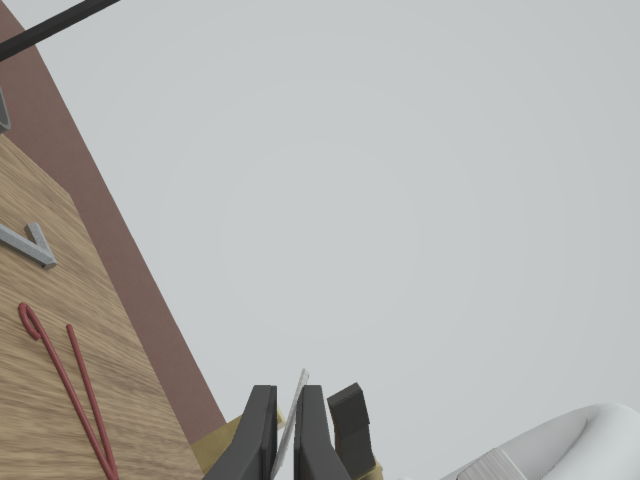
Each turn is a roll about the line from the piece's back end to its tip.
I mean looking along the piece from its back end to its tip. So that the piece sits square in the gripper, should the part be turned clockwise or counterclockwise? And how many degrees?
17° counterclockwise
